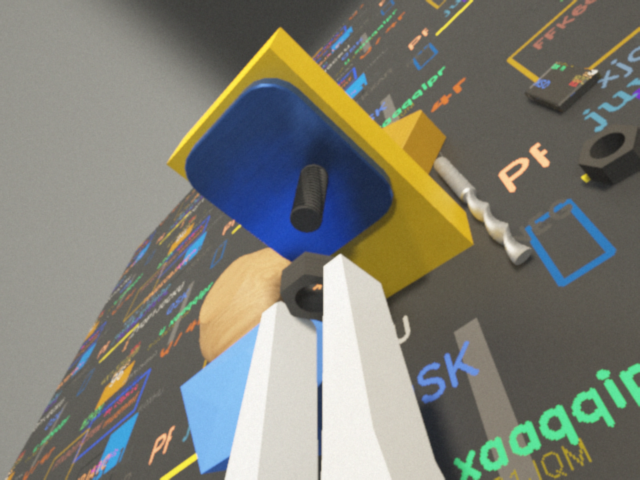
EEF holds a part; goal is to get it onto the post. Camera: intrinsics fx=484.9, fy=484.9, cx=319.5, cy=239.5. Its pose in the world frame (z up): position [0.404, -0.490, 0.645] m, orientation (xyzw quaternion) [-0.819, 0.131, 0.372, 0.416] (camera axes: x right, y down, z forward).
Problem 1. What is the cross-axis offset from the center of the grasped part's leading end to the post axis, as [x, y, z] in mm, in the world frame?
[-0.4, 0.0, 6.3]

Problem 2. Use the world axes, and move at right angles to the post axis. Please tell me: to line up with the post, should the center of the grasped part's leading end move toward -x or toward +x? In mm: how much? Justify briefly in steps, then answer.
Move to the right ≈ -5.4 mm, along [0.58, 0.00, -0.81]
Move away from the viewer ≈ -3.3 mm, along [-0.81, 0.00, -0.58]
x: -5.4 × 0.58 + -3.3 × -0.81 = -0.5 mm
Answer: -x, 0.5 mm

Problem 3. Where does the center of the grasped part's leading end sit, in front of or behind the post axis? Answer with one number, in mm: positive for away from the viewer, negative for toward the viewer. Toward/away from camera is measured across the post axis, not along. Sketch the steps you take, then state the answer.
Leading end at (315, 275), post at (305, 220)
Gap along the axis ≈ 19.2 mm
Pushed straight on, it lands at (322, 232)
Its miss has a component of 8.9 px away from the viewer
Scale that way ≈ 2.68 px/mm
Offset = 8.9 / 2.68 = 3.3 mm
Answer: 3.3

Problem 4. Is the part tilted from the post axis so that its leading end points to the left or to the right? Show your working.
Leading end at (315, 275)
10 mm back along its center line: (315, 303)
If it were straight, that would be at (311, 302)
The difference has a component of 3.8 px to the right
At about 3.97 px/mm, that's 3.8 / 3.97 = 1.0 mm
Its rear end leans asin(1.0 / 10) = 6° that way, so its leading end points to the left
Answer: left

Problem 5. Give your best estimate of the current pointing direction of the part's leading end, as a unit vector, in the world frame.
[-0.05, 1.00, 0.09]

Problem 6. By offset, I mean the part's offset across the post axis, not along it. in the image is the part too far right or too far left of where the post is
too far right

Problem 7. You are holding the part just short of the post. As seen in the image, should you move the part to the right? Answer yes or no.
No
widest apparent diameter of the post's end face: 33 px
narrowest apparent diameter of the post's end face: 26 px
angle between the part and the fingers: 0 degrees
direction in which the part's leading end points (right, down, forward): [0.00, -0.64, 0.77]
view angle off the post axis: 37 degrees
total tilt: 6 degrees
